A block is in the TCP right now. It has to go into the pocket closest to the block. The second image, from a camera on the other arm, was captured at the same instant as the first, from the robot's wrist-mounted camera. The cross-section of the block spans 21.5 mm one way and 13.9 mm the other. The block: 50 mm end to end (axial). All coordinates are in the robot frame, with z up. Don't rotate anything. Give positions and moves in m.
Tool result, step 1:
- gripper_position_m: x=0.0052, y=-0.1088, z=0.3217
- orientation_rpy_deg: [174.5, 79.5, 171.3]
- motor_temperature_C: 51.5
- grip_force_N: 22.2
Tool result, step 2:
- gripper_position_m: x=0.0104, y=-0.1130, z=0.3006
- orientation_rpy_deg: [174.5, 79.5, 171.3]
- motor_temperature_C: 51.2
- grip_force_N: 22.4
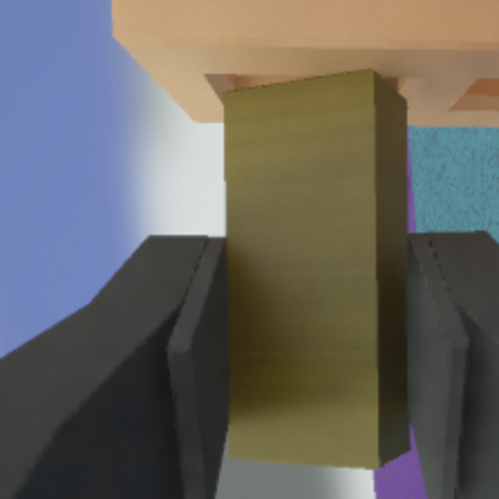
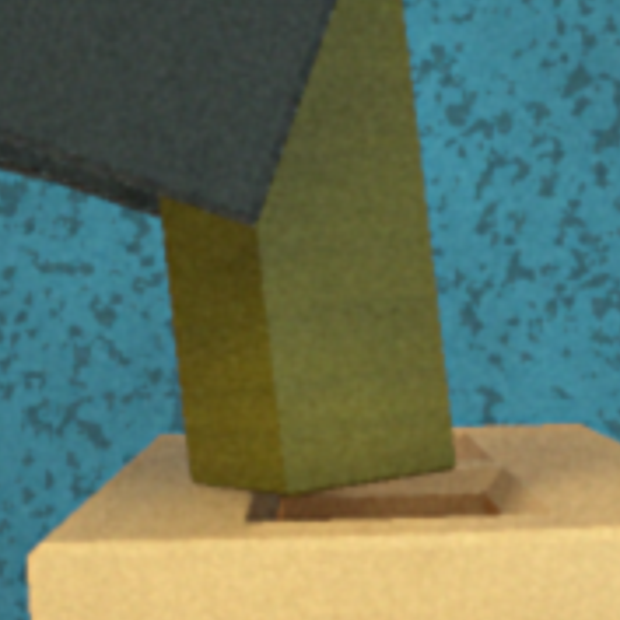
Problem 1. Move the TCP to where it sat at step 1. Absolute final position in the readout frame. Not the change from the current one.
x=0.0052, y=-0.1088, z=0.3217
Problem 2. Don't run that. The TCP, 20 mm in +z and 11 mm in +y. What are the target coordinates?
x=0.0104, y=-0.1020, z=0.3206
